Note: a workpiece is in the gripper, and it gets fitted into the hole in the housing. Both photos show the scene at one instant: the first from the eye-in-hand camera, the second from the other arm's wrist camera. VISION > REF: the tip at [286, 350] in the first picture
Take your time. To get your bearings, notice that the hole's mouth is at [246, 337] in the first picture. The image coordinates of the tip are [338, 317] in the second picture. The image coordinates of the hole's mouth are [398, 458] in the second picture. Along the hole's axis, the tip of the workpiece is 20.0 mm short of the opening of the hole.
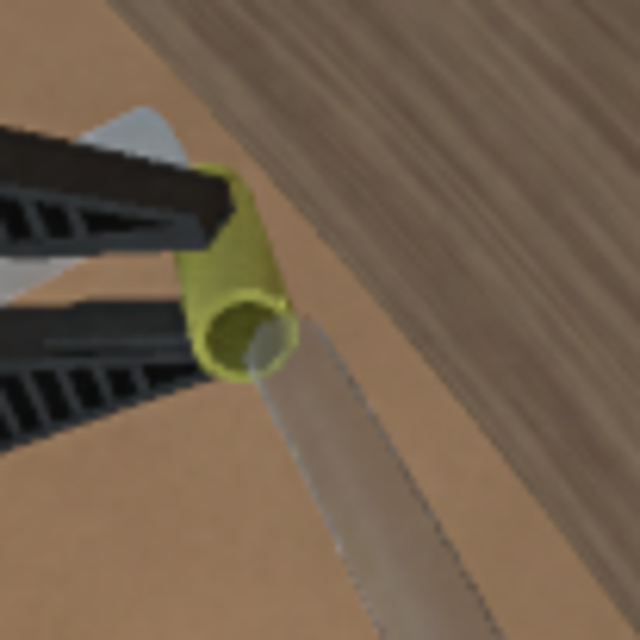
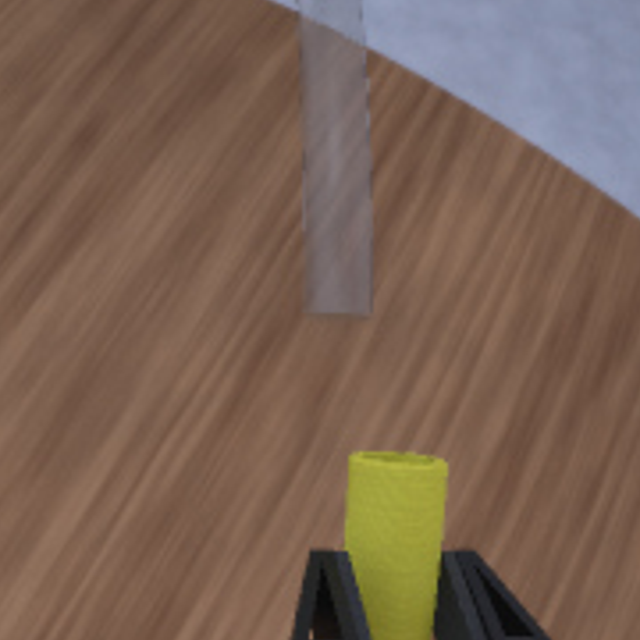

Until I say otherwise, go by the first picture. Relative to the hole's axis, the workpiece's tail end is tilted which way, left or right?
Right

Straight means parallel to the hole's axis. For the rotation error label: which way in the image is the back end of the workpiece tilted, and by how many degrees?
Right, 7°

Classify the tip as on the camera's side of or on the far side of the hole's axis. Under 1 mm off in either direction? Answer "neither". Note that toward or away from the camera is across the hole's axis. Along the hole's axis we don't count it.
Camera's side

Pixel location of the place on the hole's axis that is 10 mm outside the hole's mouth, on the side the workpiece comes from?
[256, 375]

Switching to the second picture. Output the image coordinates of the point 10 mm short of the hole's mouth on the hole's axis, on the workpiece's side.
[402, 389]

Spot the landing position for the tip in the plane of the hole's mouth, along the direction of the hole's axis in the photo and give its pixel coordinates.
[334, 452]

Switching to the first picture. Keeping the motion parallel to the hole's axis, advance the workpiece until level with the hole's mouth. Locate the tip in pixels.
[261, 274]

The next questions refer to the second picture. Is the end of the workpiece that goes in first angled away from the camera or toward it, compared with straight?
toward

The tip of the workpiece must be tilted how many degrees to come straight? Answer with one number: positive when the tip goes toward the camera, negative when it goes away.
-7°
